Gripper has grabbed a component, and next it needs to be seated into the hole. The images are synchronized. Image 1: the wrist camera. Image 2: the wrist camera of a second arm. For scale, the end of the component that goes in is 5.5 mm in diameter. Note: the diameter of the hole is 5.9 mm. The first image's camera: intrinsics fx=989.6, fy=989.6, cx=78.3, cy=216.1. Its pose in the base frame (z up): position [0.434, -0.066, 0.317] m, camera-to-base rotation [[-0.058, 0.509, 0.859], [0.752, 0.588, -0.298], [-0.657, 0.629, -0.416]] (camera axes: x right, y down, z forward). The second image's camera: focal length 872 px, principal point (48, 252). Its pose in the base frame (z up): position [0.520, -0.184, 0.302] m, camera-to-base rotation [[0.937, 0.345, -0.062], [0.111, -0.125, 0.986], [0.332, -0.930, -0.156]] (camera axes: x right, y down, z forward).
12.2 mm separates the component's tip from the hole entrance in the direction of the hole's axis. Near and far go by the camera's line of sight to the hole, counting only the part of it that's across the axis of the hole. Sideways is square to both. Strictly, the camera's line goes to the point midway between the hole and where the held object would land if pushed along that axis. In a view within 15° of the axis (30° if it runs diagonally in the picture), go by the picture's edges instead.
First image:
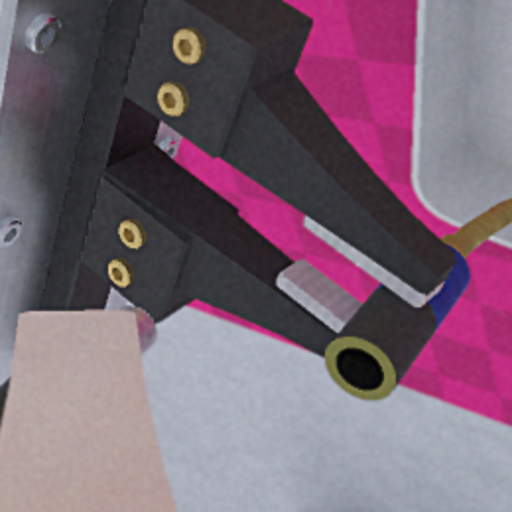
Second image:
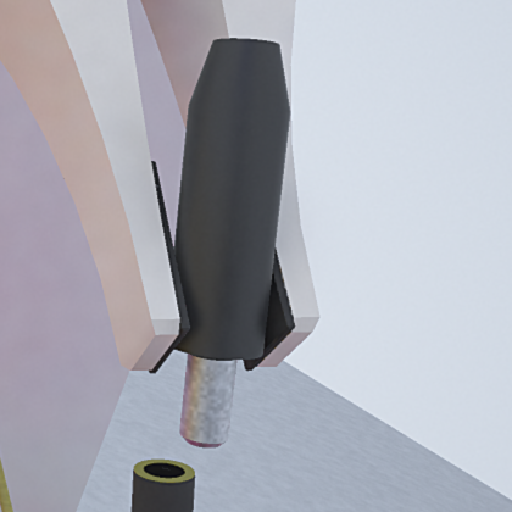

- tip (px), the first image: (141, 321)
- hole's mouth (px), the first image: (359, 369)
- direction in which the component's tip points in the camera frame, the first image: [0.61, -0.49, 0.63]
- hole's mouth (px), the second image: (164, 470)
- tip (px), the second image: (202, 442)
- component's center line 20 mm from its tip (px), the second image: (221, 268)
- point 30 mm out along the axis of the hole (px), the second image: (175, 259)
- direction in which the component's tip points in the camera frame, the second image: [-0.08, 0.99, 0.12]
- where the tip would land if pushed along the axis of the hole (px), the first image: (197, 270)

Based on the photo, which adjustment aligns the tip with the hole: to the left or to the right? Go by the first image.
right

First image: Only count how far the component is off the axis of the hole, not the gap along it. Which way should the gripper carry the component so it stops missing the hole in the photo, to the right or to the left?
It should carry it to the right.

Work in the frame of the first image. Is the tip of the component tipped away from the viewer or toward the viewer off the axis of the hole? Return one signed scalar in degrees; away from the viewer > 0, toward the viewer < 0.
-3

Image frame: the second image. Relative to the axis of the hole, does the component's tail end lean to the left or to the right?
right
